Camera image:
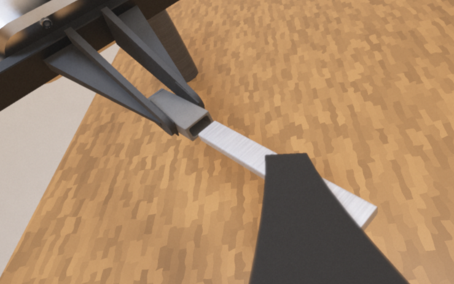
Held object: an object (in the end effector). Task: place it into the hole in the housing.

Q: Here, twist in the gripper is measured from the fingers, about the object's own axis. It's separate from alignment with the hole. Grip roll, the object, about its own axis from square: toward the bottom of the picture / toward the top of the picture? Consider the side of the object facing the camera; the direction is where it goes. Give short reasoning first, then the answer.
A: Across its tip, its midline runs from (199, 138) to (217, 123)
Square in the fingers, that would run from (198, 134) to (218, 127)
So it's rolled about 20° toward the bottom of the picture
Final answer: down

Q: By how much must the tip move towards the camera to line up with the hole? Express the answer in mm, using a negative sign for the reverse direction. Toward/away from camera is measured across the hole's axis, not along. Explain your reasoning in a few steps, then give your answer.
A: Tip at (208, 130), hole at (200, 126)
Gap along the axis ≈ 7.3 mm
Pushed straight in, it lands at (200, 126)
Its miss has a component of 0.2 px further from the camera
Scale that way ≈ 1.58 px/mm
Offset = 0.2 / 1.58 = 0.1 mm
Final answer: +0.1

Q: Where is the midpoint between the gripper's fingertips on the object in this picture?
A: (285, 172)

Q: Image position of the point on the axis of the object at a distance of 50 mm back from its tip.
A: (277, 170)

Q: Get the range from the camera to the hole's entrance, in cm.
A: 16.6 cm

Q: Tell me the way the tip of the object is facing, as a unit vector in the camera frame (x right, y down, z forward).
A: [-0.72, -0.43, 0.55]

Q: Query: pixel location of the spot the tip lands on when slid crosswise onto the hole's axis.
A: (208, 130)
